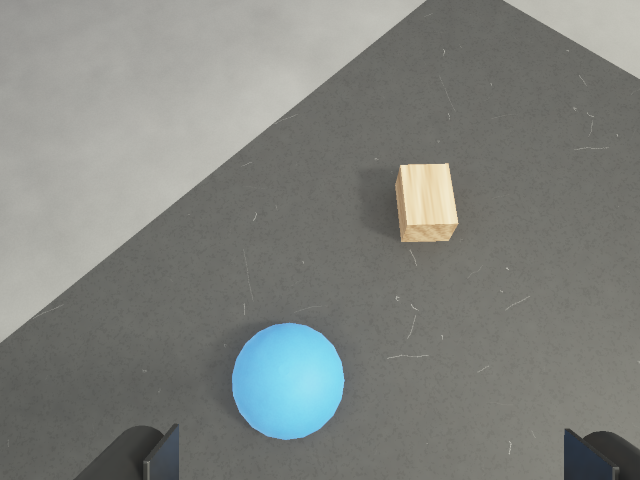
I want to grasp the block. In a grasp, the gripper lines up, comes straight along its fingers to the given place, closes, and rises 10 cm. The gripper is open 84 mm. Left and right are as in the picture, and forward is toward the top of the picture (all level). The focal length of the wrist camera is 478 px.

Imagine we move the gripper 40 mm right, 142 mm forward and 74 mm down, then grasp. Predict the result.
The fingers miss it, and close on air.

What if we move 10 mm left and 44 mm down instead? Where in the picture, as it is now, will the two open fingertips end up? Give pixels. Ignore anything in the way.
(186, 460) and (465, 463)
